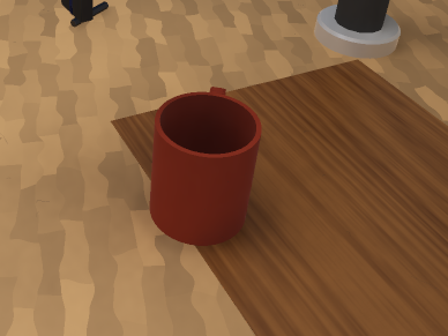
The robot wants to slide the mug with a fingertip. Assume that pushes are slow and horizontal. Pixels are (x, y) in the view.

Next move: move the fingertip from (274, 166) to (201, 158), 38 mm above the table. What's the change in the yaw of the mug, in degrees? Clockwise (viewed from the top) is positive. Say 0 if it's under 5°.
-29
